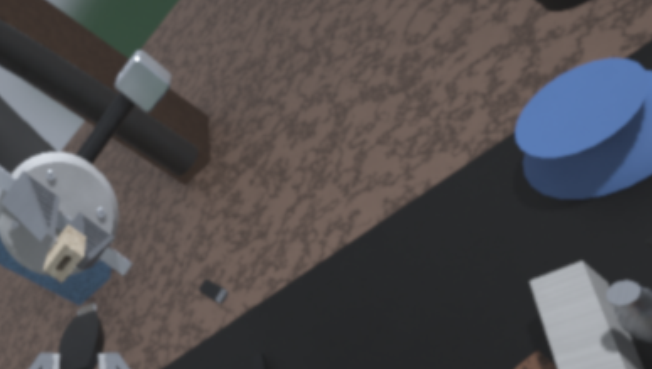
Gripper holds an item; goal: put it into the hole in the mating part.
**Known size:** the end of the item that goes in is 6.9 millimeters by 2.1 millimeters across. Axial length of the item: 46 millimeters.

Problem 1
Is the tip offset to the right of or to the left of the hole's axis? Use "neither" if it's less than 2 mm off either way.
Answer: Right
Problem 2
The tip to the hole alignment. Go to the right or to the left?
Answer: Left
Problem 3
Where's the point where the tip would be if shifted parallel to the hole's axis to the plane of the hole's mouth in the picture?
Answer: (89, 283)
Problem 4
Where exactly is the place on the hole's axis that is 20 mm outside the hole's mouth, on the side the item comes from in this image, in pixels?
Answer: (59, 284)
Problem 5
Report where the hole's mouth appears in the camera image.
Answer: (63, 263)
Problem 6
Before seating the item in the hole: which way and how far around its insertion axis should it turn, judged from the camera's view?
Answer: counterclockwise 29.7°
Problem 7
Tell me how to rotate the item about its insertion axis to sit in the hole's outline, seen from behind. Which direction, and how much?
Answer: Counterclockwise, 29.7 degrees
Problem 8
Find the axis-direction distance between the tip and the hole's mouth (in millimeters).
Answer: 21.6
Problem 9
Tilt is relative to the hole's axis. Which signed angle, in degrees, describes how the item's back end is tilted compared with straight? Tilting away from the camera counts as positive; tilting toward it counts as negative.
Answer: -1.5°
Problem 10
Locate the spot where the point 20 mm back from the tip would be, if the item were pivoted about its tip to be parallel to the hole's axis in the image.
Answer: (86, 334)
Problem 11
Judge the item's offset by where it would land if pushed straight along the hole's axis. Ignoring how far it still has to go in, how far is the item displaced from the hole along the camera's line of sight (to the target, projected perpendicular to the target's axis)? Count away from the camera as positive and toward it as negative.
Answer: +6.9 mm
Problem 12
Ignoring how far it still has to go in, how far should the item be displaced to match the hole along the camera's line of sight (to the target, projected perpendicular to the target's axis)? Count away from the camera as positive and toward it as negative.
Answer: -6.9 mm
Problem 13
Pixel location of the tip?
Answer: (87, 307)
